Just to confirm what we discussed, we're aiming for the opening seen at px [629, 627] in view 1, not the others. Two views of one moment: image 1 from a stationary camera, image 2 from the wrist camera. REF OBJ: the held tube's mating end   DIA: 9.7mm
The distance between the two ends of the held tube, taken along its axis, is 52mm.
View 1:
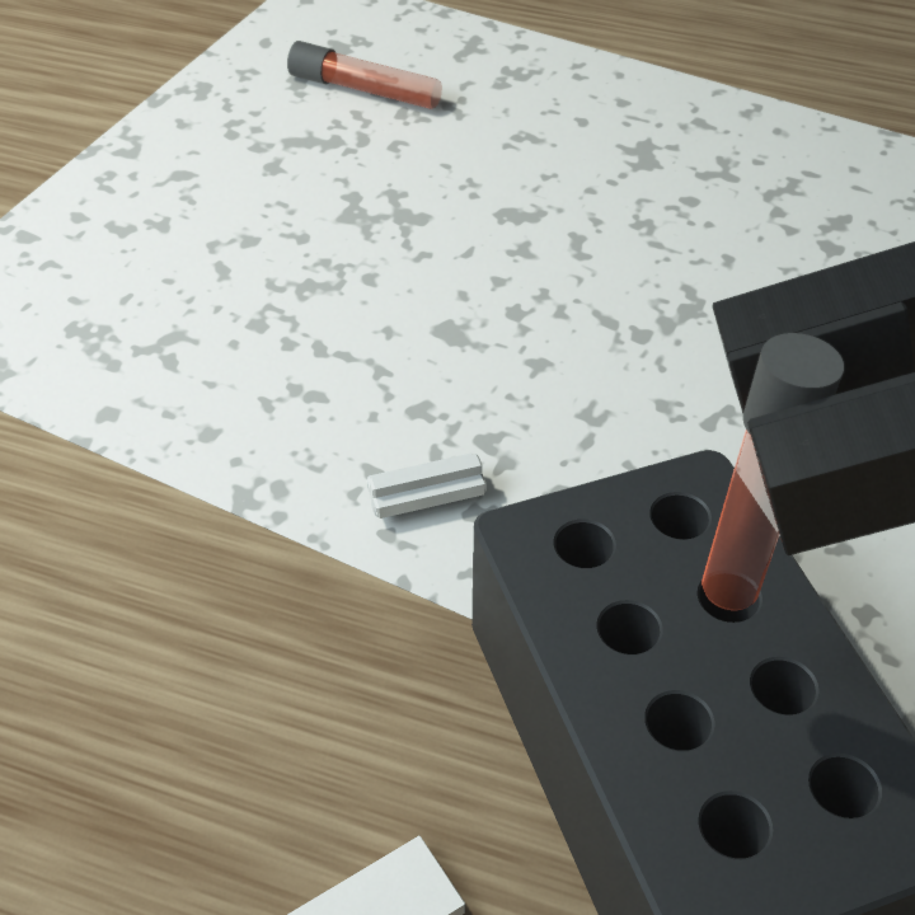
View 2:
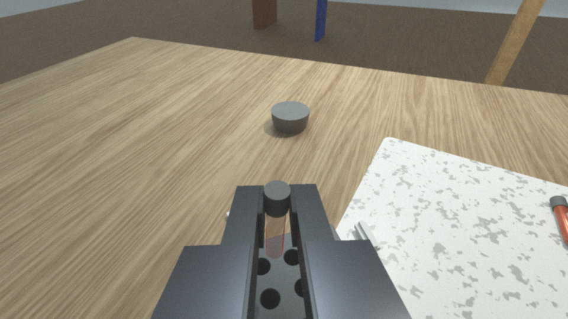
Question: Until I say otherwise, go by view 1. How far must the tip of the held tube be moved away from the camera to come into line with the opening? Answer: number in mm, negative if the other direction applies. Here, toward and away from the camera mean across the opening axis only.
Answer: 6.4

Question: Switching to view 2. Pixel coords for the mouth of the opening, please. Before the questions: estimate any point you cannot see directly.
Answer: (292, 257)

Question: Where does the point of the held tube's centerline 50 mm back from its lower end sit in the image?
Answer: (277, 193)

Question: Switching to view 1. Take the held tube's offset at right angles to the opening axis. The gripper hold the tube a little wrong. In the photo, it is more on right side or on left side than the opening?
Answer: Right side

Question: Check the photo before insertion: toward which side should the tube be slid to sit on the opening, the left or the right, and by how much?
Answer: The left, 15.8 mm

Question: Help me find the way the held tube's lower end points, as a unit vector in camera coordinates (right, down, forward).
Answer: [-0.05, 0.70, 0.71]

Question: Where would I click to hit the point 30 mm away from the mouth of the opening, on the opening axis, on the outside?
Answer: (647, 530)

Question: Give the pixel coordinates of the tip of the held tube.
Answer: (729, 590)

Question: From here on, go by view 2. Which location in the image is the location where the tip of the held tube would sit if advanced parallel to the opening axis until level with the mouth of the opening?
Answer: (275, 275)

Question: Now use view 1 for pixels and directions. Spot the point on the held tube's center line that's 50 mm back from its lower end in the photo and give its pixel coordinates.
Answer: (798, 371)

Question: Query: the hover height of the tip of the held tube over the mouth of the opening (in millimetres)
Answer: 27.0 mm

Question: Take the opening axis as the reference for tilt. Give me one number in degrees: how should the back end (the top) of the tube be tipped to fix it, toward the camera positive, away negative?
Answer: +4°

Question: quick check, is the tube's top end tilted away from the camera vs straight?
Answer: yes

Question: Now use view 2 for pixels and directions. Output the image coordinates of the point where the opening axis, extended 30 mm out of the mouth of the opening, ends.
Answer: (293, 229)

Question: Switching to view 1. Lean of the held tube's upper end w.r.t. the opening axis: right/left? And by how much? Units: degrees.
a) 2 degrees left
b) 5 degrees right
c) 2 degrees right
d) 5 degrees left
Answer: c

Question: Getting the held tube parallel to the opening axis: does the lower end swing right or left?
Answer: right

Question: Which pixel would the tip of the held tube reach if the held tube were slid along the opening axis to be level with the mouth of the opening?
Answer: (706, 674)

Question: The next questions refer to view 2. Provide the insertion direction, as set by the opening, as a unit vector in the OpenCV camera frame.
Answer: [0.00, 0.77, 0.63]

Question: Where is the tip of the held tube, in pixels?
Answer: (274, 251)
